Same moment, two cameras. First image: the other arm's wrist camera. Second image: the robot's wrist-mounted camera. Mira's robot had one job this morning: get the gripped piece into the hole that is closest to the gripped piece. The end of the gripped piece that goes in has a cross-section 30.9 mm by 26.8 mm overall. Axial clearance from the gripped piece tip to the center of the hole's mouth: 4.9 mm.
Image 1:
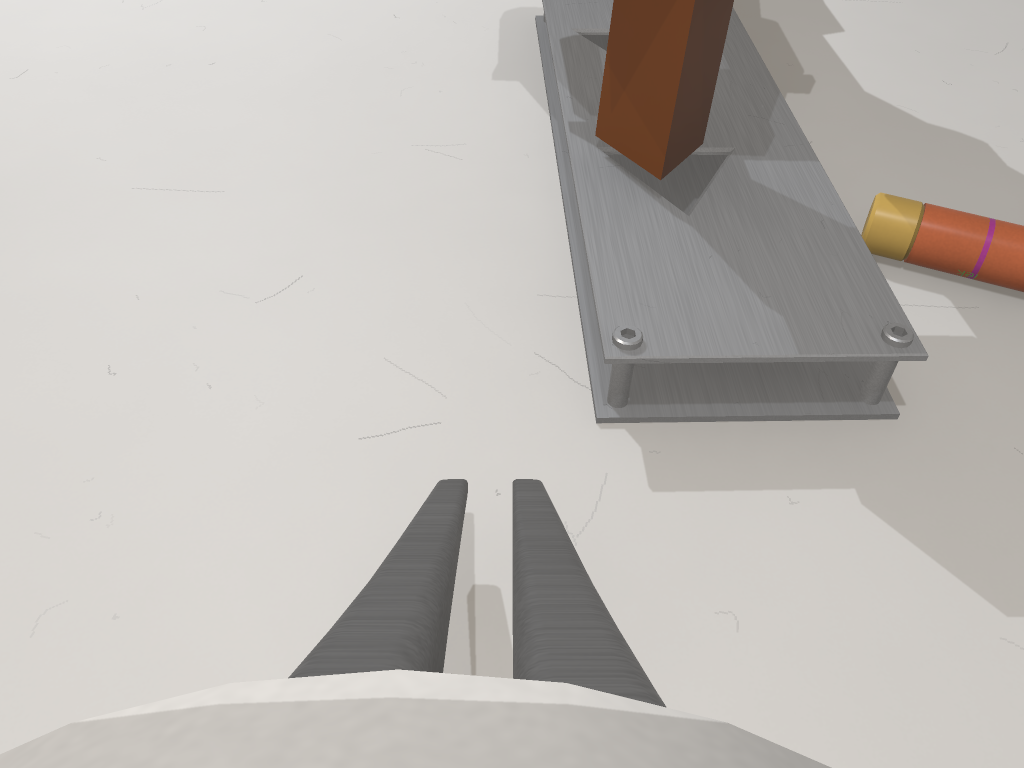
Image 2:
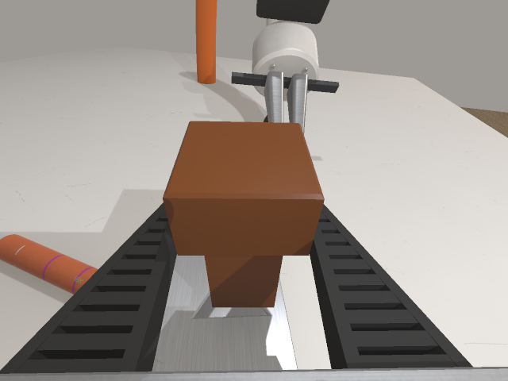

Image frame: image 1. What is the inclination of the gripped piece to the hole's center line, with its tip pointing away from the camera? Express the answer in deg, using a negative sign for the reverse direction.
-7

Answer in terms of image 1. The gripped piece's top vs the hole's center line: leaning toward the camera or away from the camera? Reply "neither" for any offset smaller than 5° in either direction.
Away

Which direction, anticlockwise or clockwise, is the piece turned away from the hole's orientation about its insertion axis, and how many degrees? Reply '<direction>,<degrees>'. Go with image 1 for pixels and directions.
clockwise,3

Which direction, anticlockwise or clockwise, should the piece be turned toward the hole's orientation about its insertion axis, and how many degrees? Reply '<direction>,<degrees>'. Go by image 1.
anticlockwise,3

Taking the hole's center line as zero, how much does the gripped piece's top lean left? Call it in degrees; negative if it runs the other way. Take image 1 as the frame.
-1

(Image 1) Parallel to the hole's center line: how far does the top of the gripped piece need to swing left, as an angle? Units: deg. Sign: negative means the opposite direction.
1

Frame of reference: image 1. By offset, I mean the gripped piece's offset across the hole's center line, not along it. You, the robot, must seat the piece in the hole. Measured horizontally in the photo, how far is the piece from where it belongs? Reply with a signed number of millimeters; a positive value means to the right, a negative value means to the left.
-6 mm

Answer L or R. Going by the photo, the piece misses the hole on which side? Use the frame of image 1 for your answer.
L

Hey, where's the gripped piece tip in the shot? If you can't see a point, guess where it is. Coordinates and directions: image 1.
(652, 152)

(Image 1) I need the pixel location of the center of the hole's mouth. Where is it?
(673, 168)

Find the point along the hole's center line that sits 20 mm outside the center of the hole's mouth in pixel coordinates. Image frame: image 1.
(685, 101)

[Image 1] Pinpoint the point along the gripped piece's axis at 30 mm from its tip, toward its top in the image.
(672, 41)

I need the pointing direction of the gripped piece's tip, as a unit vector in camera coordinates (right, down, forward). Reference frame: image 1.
[-0.07, 0.79, 0.61]

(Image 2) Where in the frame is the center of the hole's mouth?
(230, 296)

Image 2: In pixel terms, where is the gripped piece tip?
(243, 290)

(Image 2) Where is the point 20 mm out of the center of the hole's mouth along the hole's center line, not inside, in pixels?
(231, 271)

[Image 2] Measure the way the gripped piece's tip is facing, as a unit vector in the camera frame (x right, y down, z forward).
[-0.03, 0.75, 0.66]

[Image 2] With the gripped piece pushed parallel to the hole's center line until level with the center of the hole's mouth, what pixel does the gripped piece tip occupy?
(243, 296)

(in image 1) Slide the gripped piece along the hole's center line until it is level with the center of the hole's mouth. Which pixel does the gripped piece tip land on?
(650, 168)

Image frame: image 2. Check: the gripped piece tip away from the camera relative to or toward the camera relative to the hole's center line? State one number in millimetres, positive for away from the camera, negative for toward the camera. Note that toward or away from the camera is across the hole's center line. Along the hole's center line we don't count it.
0

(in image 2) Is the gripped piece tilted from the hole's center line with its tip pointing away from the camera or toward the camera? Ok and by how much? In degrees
Away, 7°

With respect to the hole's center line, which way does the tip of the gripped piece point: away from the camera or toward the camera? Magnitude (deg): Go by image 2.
Away, 7°
